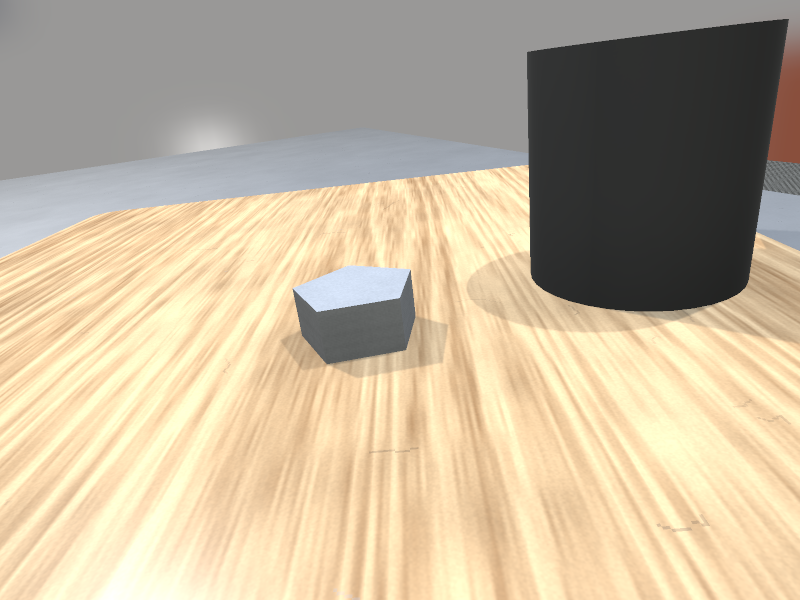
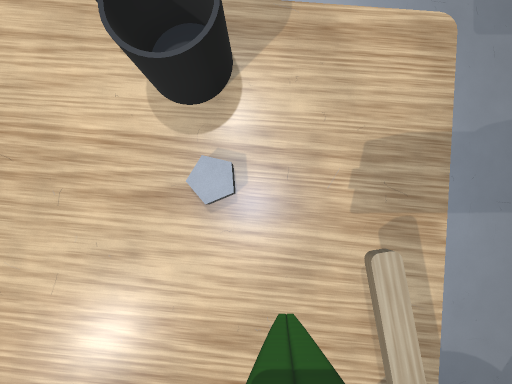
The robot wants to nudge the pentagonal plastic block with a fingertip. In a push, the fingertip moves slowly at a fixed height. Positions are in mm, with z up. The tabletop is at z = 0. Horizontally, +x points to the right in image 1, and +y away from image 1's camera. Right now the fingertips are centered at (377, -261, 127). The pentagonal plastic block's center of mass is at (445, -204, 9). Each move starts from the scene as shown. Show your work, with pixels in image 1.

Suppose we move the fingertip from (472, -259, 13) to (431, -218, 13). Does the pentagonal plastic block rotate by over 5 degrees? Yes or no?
Center of mass: (357, 309)
Path: (455, 377) to (308, 321)
Looking along the push, its line passes 19 mm left of the center of mass.
Pushing on the left turns it clockwise.
Answer: Yes

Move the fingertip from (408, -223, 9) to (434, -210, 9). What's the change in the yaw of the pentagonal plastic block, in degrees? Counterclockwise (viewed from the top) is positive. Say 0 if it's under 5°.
Center of mass: (357, 309)
Path: (233, 346) to (325, 319)
Looking along the push, its line passes 1 mm right of the center of mass.
That leaves almost no lever to turn it.
Answer: 0
